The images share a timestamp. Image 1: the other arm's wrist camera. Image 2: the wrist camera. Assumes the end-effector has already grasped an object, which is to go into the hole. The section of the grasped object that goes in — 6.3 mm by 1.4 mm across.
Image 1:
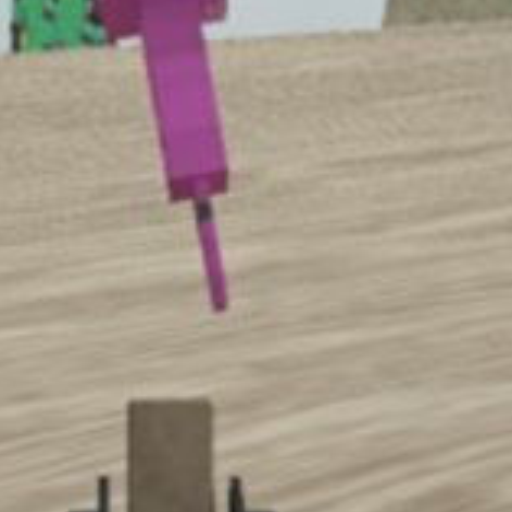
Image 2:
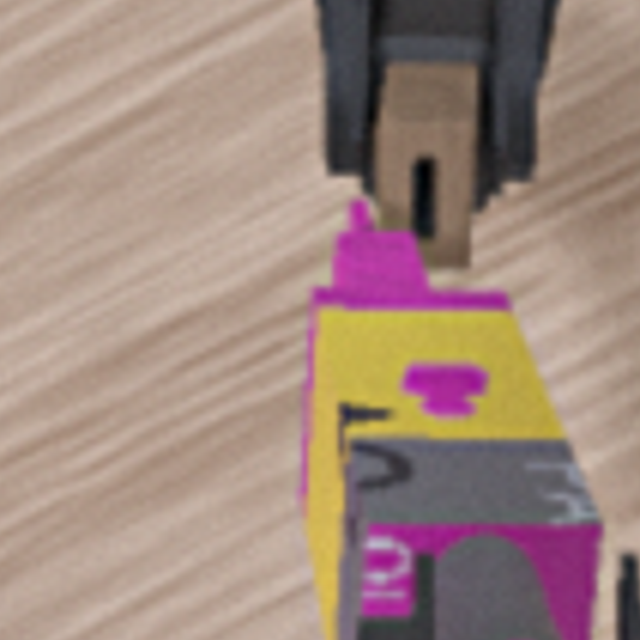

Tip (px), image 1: x=220, y=307
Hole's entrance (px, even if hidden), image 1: x=167, y=411
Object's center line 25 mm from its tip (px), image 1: x=171, y=37
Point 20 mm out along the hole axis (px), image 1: x=165, y=190
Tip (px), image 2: x=354, y=236
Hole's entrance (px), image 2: x=424, y=198
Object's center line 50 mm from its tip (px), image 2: x=449, y=559
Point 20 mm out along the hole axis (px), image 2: x=412, y=320
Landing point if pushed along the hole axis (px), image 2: x=362, y=185
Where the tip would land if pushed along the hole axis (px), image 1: x=223, y=409

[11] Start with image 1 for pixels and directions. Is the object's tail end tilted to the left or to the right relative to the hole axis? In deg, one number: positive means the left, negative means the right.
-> +9.2

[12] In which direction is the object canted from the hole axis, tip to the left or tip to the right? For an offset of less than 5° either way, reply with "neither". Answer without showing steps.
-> Right

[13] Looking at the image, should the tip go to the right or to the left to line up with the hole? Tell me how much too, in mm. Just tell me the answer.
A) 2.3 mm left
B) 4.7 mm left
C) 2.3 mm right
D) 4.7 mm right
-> B

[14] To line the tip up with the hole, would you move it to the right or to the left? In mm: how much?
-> Left, 4.7 mm

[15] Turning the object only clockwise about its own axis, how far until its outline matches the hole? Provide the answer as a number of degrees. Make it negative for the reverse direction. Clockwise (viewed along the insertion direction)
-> -3.3

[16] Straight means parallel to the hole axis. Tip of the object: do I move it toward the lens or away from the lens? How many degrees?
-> Toward the lens, 5.4°

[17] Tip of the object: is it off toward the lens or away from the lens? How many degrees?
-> Away from the lens, 5.4°

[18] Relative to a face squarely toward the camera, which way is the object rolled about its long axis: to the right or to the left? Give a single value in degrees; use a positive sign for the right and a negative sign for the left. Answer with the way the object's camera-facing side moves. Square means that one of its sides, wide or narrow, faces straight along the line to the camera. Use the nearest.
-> +2.9

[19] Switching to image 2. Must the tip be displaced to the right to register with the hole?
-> Yes

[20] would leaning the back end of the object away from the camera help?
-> yes

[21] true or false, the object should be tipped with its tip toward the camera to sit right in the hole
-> true

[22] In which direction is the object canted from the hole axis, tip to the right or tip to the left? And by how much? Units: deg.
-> Left, 8.9°
